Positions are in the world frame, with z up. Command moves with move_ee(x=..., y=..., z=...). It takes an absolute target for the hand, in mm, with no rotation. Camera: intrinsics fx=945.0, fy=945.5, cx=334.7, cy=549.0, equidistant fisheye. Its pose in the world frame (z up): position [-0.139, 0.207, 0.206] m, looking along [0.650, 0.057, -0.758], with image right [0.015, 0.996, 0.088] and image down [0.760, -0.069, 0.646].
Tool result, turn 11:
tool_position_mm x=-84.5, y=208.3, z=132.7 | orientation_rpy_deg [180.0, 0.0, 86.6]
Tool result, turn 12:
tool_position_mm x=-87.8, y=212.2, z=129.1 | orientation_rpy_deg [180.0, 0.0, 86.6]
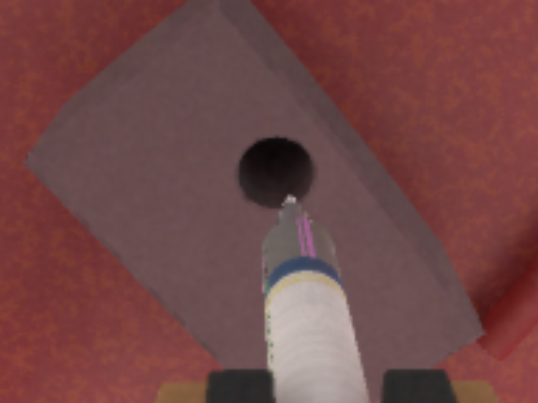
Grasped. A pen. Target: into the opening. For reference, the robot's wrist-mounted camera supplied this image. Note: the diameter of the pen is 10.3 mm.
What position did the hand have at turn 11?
x=-84.5, y=208.3, z=132.7

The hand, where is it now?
x=-87.8, y=212.2, z=129.1

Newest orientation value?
[180.0, 0.0, 86.6]
